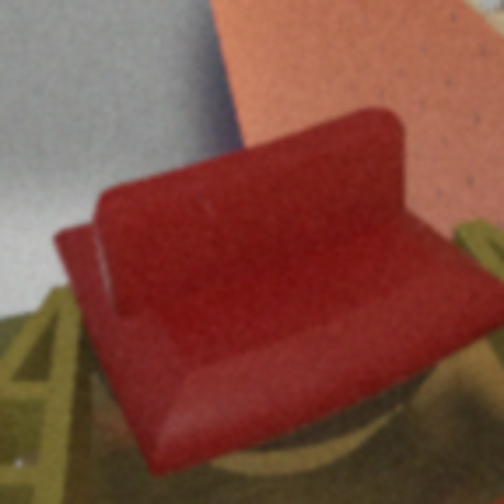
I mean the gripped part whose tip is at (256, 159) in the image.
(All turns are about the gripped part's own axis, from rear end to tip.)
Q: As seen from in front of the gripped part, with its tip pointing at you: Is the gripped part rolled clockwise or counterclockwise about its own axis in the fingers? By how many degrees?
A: counterclockwise, 17°
